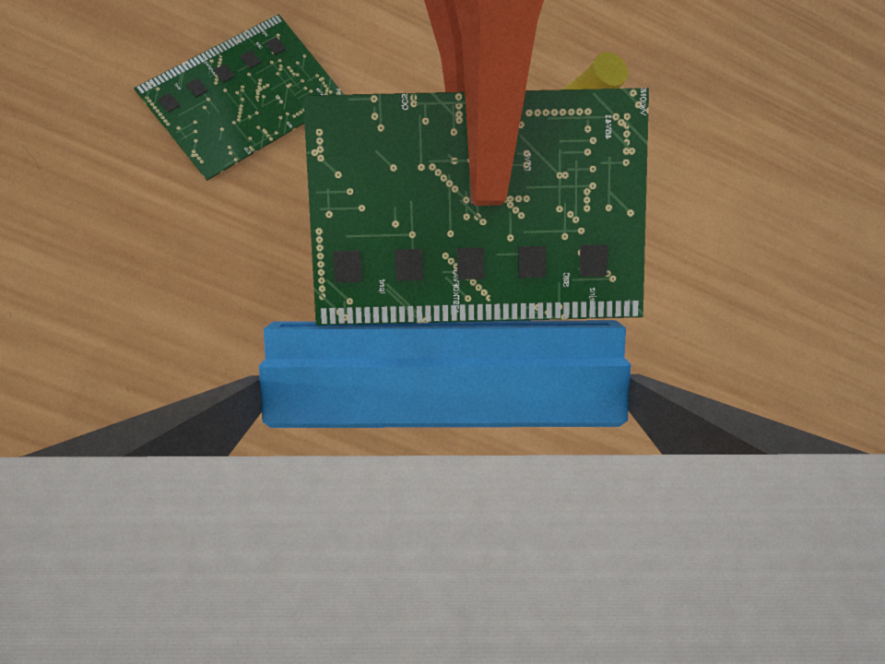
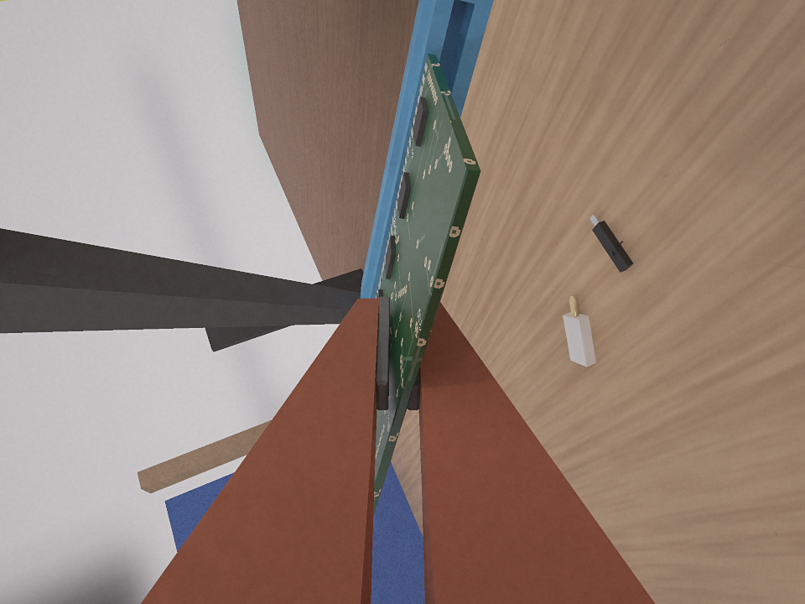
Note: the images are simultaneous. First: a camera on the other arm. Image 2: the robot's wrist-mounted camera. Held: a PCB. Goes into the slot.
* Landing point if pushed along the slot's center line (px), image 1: (479, 327)
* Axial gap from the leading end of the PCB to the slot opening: 1.5 mm
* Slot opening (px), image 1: (444, 324)
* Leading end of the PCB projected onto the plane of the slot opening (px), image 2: (393, 229)
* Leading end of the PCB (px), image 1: (479, 321)
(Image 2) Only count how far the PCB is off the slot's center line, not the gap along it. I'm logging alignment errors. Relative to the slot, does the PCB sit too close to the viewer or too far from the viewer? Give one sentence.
It sits too far from the viewer.
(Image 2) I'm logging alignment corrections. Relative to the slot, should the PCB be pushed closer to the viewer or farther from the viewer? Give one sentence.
It should be pushed closer to the viewer.
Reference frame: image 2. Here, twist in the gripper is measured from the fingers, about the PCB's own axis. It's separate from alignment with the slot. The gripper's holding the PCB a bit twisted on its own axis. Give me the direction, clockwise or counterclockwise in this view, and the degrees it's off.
Clockwise, 11°
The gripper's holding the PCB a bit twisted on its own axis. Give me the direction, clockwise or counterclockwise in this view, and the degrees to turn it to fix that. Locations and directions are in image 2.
Counterclockwise, 11°
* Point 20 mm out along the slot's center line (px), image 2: (417, 250)
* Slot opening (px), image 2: (414, 200)
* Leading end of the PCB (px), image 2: (393, 232)
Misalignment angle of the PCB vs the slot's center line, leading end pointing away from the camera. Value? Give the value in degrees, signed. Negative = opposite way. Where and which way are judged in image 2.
1
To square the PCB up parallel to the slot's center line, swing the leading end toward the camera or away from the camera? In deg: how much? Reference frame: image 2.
1° toward
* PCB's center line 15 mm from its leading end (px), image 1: (478, 256)
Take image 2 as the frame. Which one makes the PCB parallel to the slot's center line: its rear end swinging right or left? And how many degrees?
2° left
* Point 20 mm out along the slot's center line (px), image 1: (444, 240)
